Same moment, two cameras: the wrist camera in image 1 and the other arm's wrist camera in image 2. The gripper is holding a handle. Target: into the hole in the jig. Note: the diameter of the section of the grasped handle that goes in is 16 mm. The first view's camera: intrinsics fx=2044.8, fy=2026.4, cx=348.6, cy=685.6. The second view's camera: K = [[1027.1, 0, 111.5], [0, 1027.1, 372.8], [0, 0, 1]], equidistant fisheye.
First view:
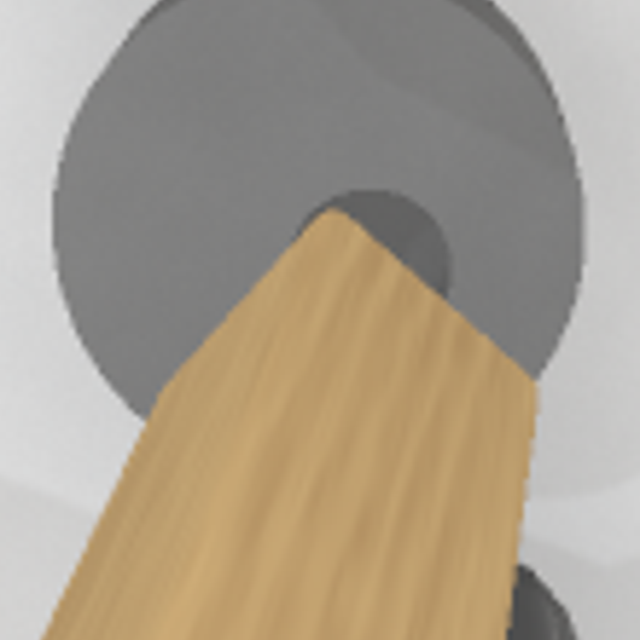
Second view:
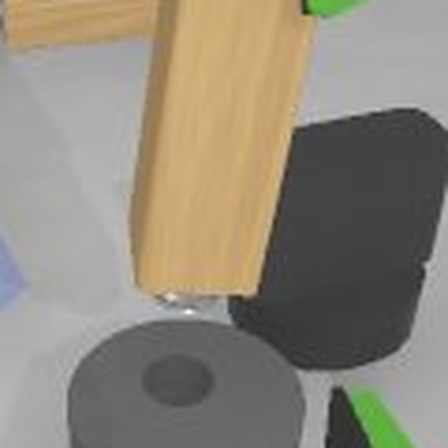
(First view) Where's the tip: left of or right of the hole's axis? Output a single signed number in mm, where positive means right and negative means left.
-0.3
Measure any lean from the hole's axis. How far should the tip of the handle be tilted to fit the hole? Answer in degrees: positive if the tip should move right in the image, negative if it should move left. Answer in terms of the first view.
-5°
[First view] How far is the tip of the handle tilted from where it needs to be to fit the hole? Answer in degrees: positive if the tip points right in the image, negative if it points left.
+5°
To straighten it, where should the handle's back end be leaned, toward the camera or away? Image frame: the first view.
It should be leaned toward the camera.
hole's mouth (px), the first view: (369, 270)
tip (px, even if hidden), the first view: (360, 353)
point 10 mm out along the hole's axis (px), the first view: (367, 298)
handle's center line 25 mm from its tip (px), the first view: (324, 467)
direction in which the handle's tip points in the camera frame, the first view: [0.12, -0.51, 0.85]
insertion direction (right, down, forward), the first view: [0.03, -0.46, 0.89]
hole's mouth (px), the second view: (178, 380)
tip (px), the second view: (183, 291)
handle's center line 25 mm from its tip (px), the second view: (201, 196)
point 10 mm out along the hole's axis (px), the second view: (179, 348)
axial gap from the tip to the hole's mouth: 26.9 mm
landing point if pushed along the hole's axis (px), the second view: (179, 380)
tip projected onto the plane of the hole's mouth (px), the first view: (366, 271)
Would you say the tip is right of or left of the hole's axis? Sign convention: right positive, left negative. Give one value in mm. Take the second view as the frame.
0.3
